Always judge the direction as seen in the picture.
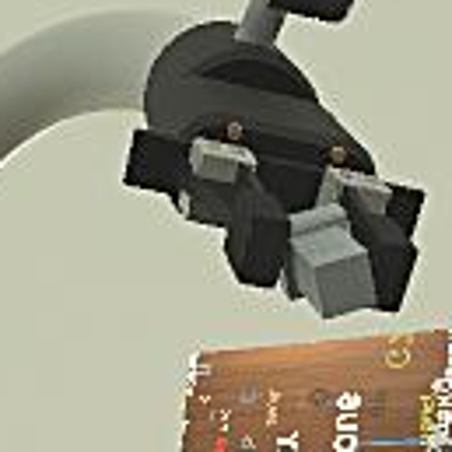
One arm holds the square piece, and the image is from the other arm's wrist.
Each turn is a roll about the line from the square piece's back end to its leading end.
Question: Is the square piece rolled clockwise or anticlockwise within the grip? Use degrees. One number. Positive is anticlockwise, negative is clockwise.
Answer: 27
